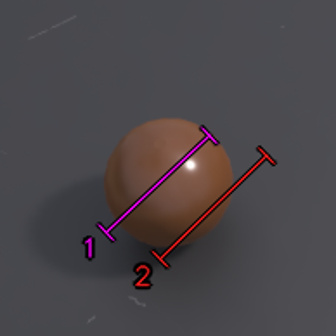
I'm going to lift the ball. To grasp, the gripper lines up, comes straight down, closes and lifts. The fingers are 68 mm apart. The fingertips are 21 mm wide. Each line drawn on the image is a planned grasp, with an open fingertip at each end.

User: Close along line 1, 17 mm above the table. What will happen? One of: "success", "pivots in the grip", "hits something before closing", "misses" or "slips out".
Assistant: success
